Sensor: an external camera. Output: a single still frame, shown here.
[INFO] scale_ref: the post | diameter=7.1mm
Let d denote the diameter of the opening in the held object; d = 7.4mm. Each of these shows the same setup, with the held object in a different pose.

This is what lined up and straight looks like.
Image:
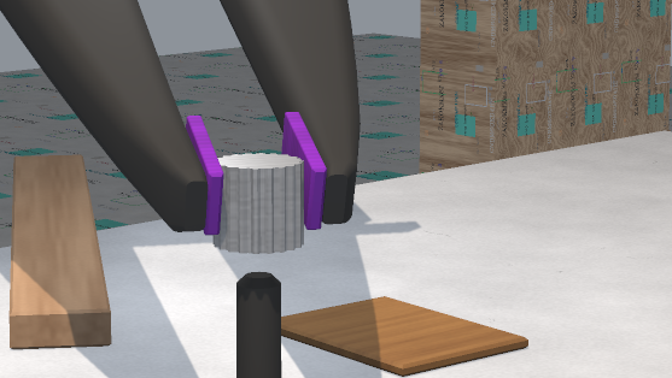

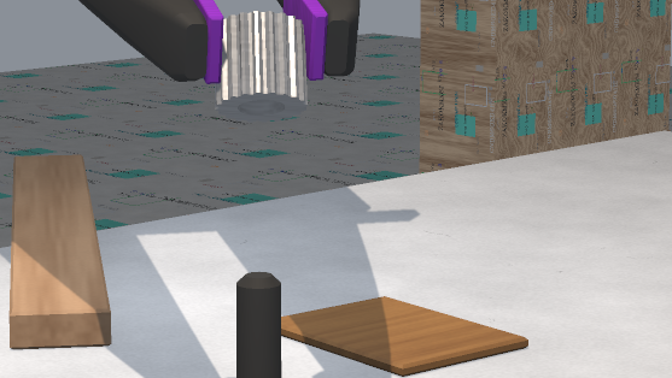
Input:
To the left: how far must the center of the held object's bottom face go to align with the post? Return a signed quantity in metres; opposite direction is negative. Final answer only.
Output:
+0.001
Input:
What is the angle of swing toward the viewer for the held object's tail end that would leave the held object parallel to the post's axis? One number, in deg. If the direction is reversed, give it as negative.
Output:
+27
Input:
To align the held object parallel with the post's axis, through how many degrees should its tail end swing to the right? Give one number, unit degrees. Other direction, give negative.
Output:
+1
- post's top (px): (258, 274)
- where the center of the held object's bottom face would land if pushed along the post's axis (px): (262, 278)
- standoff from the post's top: 0.027 m

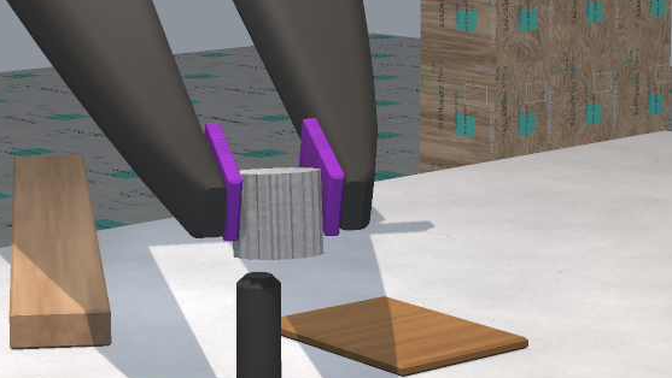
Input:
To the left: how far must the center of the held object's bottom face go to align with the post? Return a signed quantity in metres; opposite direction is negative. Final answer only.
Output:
+0.003
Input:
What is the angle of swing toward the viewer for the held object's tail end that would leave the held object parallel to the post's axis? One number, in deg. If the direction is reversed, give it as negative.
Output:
+6
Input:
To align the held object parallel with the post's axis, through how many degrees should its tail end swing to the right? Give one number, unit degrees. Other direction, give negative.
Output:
+2
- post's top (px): (258, 274)
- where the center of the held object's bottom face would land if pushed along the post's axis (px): (278, 273)
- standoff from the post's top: 0.003 m
